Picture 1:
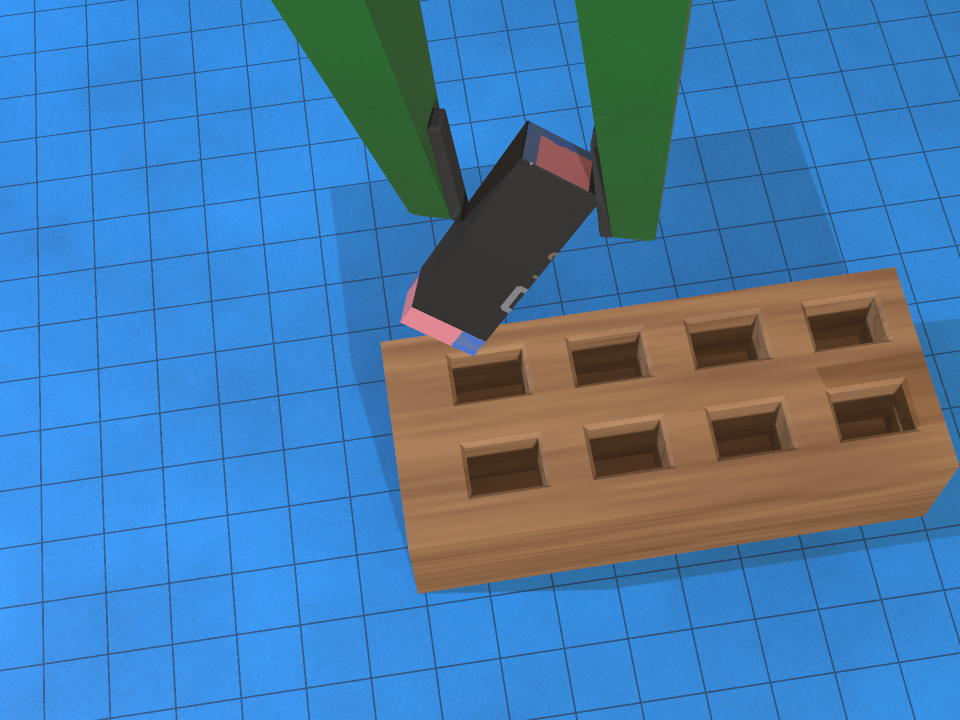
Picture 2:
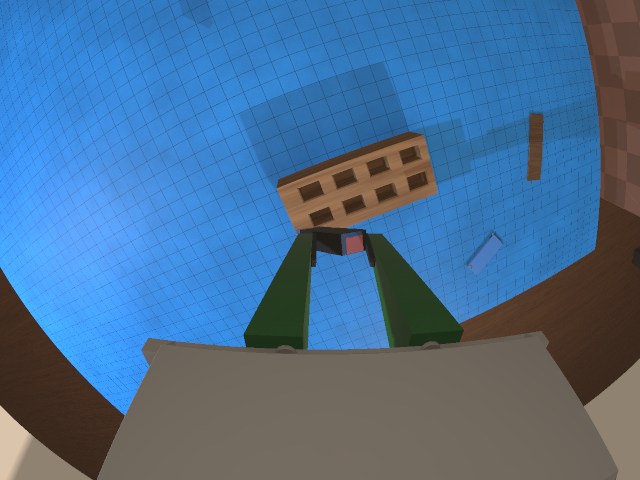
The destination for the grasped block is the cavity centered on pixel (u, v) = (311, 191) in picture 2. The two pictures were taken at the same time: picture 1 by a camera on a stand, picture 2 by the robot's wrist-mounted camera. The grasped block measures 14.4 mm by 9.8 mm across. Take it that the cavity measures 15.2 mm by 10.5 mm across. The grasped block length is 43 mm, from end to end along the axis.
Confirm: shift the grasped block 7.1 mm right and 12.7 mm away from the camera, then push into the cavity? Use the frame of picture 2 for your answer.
Not yet. That move goes the wrong way. Tilt the grasped block's rear end 28° left and 14° away from the camera, pivoting on its leading end. Twist it 20° counterclockwise, as seen from its rear end. Shift the grasped block 7.1 mm right and 12.7 mm toward the camera. Then slide it straight in.

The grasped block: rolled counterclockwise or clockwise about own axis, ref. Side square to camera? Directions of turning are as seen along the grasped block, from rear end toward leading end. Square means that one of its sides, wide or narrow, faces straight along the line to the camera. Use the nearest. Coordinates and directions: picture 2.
Counterclockwise
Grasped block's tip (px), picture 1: (440, 320)
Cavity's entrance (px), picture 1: (489, 373)
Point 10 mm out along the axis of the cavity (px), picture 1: (488, 352)
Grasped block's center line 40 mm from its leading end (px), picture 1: (553, 173)
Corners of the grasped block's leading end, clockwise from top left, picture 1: (409, 284), (480, 318), (472, 357), (399, 323)
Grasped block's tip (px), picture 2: (308, 236)
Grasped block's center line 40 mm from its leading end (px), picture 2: (350, 241)
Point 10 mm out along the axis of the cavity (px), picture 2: (312, 195)
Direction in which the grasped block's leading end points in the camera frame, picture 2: [-0.52, -0.08, 0.85]
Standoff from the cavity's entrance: 47.0 mm
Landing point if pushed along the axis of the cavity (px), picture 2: (304, 210)
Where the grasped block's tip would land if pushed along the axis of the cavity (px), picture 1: (452, 428)

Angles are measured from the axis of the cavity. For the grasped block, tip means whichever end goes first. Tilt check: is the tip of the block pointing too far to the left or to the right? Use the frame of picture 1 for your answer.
left

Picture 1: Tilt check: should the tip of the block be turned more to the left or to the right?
right
